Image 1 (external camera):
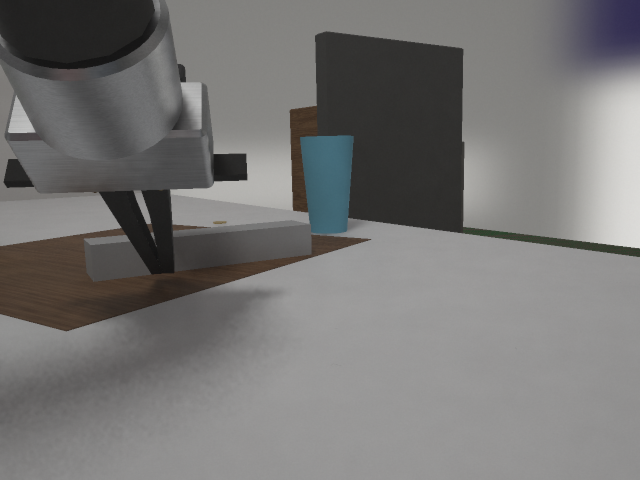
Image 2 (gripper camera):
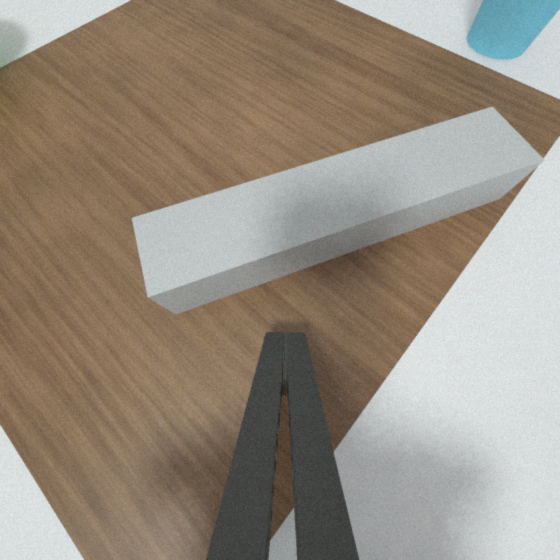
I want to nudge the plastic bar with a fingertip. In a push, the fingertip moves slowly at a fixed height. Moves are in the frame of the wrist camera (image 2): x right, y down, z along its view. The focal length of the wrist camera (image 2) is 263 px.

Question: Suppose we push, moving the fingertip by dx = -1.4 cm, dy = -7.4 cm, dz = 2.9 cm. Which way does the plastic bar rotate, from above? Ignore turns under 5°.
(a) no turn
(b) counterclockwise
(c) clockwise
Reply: c
